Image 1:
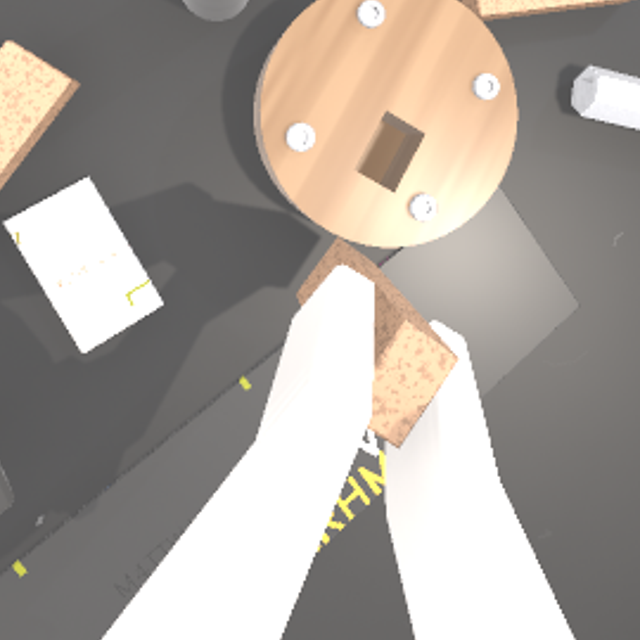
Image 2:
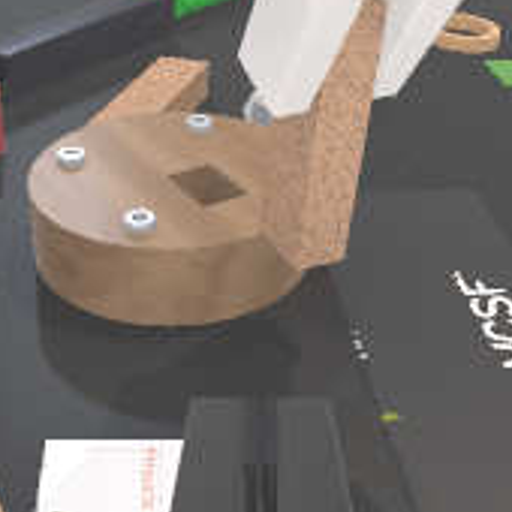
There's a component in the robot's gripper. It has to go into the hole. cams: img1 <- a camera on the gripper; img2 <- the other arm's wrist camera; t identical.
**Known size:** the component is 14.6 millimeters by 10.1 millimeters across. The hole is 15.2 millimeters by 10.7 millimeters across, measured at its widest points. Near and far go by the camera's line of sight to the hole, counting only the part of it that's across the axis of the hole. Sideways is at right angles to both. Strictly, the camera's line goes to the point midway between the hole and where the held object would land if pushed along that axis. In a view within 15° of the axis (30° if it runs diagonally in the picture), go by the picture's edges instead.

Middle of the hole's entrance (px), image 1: x=390, y=151
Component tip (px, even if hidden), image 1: x=335, y=277
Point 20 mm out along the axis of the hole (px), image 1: x=420, y=153
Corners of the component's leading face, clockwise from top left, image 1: x=337, y=239, x=370, y=263, x=332, y=315, x=299, y=292
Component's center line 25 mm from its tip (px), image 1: x=361, y=318
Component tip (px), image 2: x=300, y=244
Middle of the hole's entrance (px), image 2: x=206, y=184
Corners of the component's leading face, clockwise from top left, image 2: x=261, y=229, x=304, y=220, x=339, y=260, x=295, y=270
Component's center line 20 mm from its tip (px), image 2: x=313, y=151
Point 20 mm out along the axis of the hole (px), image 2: x=207, y=95
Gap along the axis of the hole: 0.8 mm
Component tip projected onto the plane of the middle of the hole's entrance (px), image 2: x=299, y=248
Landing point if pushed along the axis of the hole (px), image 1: x=334, y=276
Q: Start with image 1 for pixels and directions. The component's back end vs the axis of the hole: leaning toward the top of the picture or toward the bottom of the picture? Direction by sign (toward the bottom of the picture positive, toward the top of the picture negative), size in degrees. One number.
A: 5
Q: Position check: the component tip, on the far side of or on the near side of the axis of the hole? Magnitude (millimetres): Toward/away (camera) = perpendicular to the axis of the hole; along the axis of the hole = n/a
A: 0.2 mm to the near side
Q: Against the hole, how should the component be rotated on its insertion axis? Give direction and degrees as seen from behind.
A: Anticlockwise 7°
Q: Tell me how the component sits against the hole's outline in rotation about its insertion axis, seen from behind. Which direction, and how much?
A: Clockwise, 7 degrees
